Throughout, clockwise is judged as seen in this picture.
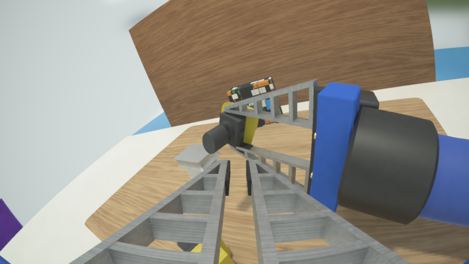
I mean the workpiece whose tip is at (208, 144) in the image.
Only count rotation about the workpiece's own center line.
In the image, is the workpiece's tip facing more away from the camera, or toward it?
toward
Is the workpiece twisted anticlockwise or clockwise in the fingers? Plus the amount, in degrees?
clockwise, 15 deg
